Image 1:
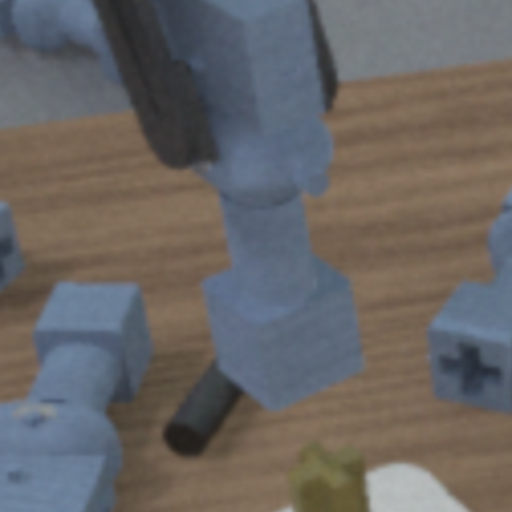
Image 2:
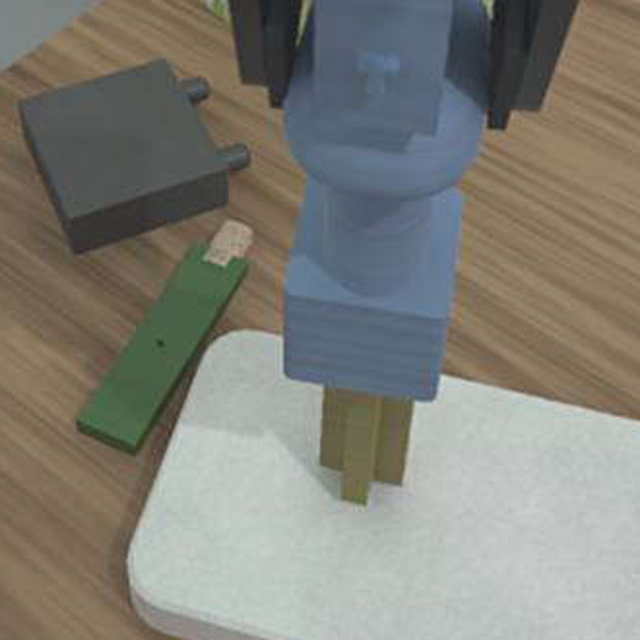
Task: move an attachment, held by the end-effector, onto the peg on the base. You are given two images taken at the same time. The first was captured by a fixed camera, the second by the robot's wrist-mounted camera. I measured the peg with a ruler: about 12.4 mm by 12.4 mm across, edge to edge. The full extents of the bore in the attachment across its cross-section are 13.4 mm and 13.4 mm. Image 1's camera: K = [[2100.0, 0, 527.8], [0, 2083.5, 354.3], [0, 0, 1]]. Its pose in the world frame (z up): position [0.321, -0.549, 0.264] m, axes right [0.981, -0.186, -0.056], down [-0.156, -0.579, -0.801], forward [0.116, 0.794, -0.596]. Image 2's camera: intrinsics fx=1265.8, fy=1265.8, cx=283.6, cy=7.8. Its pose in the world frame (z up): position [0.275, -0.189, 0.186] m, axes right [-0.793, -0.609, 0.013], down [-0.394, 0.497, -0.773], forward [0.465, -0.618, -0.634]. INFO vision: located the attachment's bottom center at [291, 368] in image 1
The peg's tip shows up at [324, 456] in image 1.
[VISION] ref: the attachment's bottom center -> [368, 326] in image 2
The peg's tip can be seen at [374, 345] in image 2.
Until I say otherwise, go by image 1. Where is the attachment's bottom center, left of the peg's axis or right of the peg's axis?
Left

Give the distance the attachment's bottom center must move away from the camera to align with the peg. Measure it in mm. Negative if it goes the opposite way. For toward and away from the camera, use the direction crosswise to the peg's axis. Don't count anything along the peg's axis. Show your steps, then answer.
Image 1: bottom at [291, 368], peg at [324, 456]
Image 2: bottom at [368, 326], peg at [374, 345]
Let g be the gap along the axis, d the offset away from image 1's camera, and s the offset to the right in image 1
s ≈ -3.1 mm
In image 1 it looks 15.2 mm out along the axis: 0.78 g + 0.63 d = 15.2
In image 2 it looks 2.0 mm out along the axis: 0.59 g - 0.7 d + 0.41 s = 2.0
Solving: g = 13.8 mm, d = 7.0 mm
Final answer: -7.0

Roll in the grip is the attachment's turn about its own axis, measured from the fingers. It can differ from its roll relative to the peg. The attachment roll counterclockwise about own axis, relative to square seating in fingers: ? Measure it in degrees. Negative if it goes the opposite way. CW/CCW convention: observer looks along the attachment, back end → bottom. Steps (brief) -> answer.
Across its bottom, its midline runs from [244, 390] to [337, 346]
Square in the fingers, that would run from [246, 392] to [335, 345]
So it's rolled about 4° clockwise
Final answer: -4

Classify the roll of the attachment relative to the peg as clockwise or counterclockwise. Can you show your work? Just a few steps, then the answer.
Across its bottom, its midline runs from [244, 390] to [337, 346]
Matched to the peg, that would run from [242, 388] to [339, 348]
So it's rolled about 5° counterclockwise
Final answer: Counterclockwise

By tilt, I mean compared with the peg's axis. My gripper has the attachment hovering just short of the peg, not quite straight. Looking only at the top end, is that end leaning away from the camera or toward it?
Away from the camera.

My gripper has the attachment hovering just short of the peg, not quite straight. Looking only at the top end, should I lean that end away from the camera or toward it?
Toward the camera.

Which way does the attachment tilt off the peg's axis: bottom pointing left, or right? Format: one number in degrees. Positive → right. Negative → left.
1
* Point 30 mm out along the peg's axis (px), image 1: [302, 310]
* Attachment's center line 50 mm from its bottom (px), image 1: [242, 99]
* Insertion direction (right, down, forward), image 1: [0.06, 0.80, 0.60]
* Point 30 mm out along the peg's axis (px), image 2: [389, 190]
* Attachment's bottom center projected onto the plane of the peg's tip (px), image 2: [362, 393]
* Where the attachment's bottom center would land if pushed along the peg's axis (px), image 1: [301, 434]

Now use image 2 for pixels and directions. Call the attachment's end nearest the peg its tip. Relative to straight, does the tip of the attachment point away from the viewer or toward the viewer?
away

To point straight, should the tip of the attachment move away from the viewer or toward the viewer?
toward
